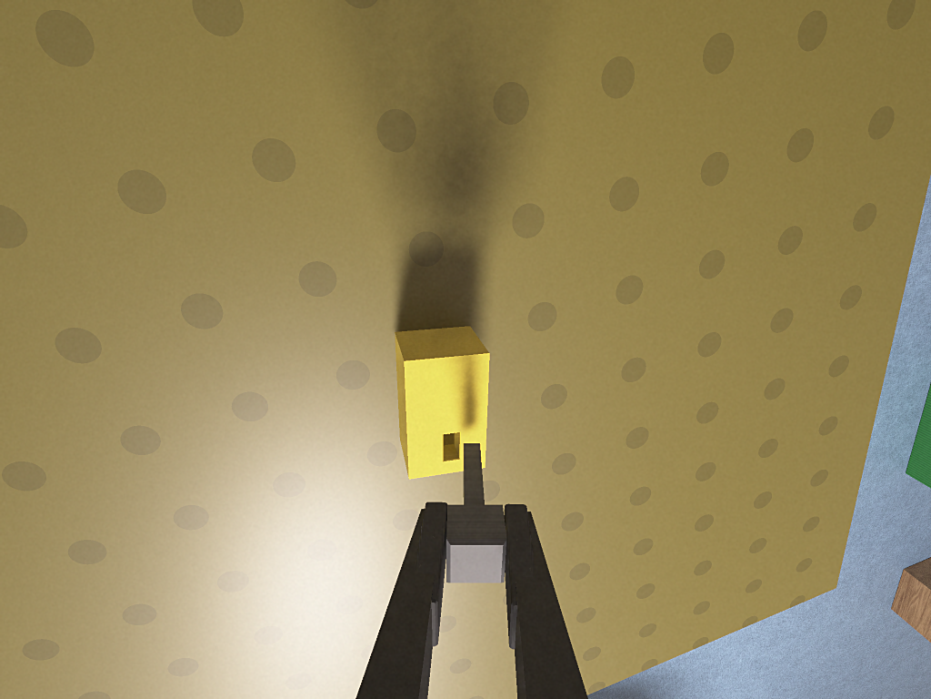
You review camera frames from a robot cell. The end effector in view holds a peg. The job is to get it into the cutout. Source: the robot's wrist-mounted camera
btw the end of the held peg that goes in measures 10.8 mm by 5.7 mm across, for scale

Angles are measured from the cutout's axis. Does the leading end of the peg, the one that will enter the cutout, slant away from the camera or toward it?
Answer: away
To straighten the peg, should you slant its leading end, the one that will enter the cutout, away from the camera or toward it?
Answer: toward
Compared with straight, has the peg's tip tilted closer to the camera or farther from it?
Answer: Farther from the camera.
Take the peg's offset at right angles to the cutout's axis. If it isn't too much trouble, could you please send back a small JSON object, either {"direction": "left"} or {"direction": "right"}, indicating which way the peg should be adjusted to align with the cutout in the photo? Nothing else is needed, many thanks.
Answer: {"direction": "left"}
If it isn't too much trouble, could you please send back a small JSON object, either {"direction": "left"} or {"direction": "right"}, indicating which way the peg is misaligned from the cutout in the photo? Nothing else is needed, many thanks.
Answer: {"direction": "right"}
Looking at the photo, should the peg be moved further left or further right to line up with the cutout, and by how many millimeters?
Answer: Further left, 5.2 mm
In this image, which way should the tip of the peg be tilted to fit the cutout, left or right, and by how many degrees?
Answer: Left, 13 degrees
